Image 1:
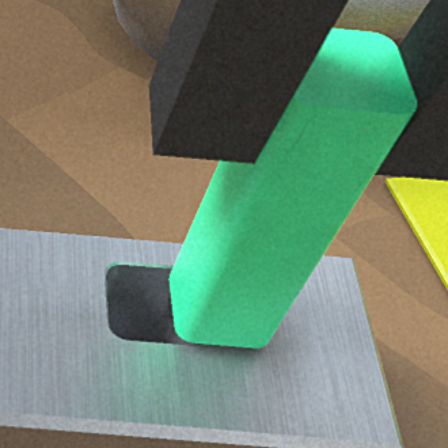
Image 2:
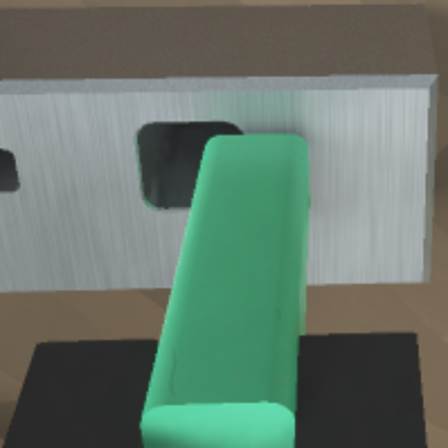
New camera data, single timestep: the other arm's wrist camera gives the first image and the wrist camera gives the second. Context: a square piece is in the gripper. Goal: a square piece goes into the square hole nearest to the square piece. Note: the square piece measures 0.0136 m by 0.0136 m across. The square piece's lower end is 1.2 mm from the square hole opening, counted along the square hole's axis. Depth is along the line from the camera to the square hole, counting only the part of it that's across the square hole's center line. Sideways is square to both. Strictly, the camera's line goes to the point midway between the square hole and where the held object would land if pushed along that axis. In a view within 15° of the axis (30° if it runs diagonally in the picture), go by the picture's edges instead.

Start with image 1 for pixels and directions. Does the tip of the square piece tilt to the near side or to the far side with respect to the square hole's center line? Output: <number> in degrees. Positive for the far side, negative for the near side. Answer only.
-0.3

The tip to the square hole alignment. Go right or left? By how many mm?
Left, 8 mm

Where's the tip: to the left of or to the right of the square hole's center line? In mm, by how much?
Right, 8 mm

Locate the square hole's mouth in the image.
(155, 302)

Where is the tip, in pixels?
(218, 307)

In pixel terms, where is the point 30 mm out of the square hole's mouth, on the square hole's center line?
(220, 150)

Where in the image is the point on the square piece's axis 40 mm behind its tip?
(334, 86)

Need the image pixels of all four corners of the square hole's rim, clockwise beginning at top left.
(105, 261), (197, 269), (207, 345), (110, 337)

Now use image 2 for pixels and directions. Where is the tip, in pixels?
(258, 177)

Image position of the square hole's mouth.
(192, 167)

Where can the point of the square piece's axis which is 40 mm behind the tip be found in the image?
(224, 433)

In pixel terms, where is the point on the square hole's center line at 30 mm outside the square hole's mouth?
(150, 338)

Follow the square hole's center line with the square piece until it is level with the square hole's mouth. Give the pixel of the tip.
(259, 171)

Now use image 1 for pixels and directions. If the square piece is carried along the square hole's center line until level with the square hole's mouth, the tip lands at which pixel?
(215, 312)
